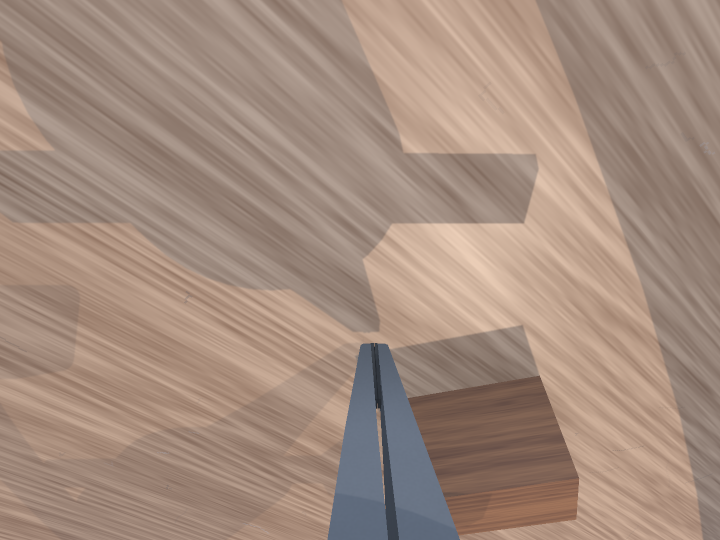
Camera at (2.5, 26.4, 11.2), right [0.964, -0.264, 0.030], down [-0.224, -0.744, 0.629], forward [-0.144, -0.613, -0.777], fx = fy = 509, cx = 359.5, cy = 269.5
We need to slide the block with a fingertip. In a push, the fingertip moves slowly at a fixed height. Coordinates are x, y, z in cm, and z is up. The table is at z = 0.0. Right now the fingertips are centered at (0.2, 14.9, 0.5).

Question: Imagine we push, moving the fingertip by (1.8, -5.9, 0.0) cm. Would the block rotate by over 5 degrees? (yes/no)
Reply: yes

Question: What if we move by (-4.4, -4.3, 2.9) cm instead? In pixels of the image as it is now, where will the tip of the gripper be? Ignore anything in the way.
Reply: (281, 526)

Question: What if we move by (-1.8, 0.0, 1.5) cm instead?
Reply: (317, 398)

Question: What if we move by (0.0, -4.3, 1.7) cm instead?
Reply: (408, 469)

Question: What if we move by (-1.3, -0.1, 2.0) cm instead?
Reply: (332, 414)
